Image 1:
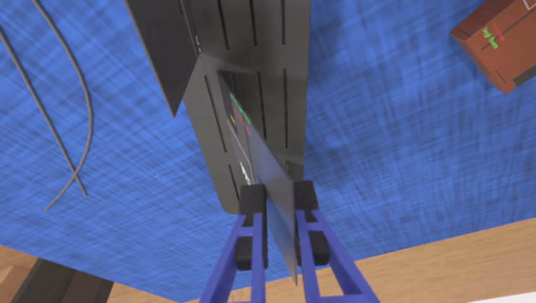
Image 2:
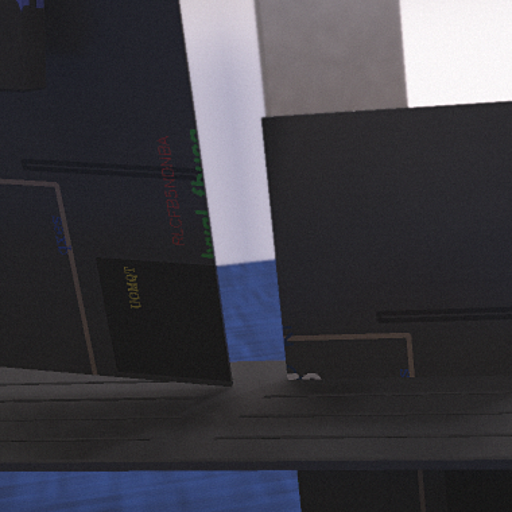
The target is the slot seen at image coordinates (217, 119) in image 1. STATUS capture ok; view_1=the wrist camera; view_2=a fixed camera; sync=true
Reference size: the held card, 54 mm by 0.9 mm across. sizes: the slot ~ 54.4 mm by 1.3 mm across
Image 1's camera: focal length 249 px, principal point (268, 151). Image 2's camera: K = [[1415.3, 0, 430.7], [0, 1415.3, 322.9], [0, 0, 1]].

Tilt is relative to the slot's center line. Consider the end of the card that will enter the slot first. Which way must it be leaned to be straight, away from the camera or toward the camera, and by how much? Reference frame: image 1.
Toward the camera, 13°
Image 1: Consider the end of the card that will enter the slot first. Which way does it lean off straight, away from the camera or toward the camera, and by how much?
Away from the camera, 13°
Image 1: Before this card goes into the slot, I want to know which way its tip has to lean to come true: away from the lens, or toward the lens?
Toward the lens
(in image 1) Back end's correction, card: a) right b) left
b
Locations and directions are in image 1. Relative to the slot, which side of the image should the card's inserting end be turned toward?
Right
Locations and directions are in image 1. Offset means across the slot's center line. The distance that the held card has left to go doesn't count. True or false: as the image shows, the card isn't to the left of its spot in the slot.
True
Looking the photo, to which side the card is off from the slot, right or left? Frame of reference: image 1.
Right
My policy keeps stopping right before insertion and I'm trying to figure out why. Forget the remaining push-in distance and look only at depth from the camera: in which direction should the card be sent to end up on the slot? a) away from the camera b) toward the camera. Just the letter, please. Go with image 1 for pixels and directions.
a
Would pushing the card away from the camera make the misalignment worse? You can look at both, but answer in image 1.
No
